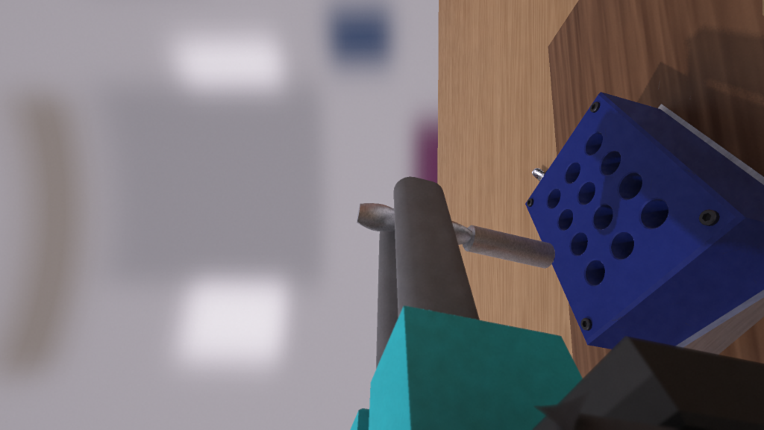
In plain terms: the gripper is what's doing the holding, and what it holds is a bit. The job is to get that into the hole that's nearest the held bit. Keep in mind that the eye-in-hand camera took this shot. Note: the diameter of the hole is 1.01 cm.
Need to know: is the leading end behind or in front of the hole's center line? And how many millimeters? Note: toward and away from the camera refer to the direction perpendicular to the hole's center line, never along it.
In front, 1.7 mm

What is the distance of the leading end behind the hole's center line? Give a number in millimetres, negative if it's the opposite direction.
-1.7

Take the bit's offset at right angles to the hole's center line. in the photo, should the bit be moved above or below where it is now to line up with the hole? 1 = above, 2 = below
2

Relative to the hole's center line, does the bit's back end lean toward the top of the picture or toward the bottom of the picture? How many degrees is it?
Up, 0.8°
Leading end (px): [548, 256]
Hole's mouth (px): [594, 272]
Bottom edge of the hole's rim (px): [591, 284]
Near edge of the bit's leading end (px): [554, 257]
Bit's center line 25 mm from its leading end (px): [488, 242]
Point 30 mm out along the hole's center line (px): [524, 257]
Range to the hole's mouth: 16.3 cm
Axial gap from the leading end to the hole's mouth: 21.7 mm
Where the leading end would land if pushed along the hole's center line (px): [598, 266]
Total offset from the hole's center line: 3.1 mm
